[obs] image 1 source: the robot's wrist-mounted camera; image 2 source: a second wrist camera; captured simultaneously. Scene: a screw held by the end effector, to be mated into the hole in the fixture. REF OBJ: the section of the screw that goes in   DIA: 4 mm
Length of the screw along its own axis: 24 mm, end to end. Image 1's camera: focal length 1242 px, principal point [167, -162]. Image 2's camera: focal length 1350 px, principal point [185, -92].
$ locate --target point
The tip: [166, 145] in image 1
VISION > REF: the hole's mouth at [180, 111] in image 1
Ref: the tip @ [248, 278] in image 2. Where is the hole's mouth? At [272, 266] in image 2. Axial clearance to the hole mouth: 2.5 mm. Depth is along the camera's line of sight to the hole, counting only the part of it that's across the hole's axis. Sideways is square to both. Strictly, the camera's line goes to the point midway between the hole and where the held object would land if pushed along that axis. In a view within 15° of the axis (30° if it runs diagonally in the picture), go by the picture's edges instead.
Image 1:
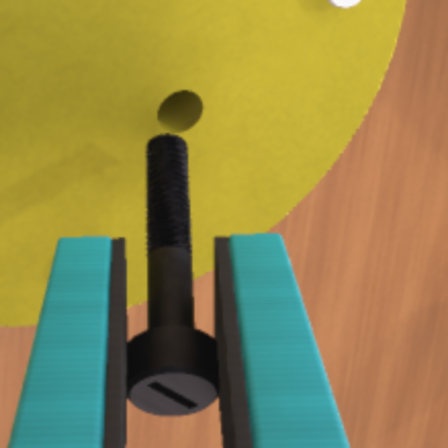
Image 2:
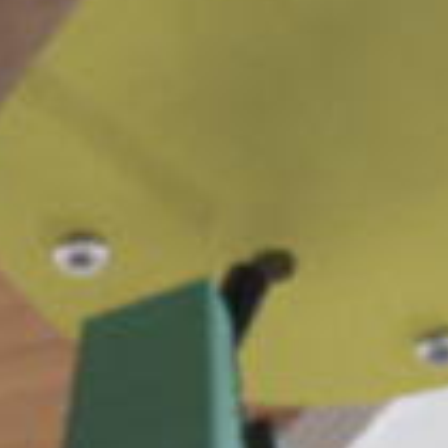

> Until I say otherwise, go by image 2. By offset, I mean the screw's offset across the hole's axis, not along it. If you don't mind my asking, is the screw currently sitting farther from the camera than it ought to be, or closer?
closer
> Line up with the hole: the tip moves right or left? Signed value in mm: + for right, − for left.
2
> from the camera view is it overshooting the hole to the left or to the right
to the left
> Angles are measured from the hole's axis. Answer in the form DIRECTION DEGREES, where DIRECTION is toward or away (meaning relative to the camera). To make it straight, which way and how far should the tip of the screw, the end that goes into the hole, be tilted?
toward 13
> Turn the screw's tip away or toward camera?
toward
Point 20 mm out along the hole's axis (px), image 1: [262, 239]
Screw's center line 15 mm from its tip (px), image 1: [170, 291]
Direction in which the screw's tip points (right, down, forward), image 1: [-0.02, -0.63, 0.78]
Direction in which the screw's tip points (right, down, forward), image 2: [0.35, -0.38, 0.85]
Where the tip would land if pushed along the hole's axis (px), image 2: [246, 256]
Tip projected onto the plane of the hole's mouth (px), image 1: [158, 131]
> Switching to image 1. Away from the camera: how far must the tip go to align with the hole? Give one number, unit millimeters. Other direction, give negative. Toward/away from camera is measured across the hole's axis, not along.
0
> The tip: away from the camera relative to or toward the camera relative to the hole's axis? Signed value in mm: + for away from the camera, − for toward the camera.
0
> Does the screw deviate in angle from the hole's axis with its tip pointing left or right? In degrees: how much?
Right, 24°
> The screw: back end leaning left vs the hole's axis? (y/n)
Yes
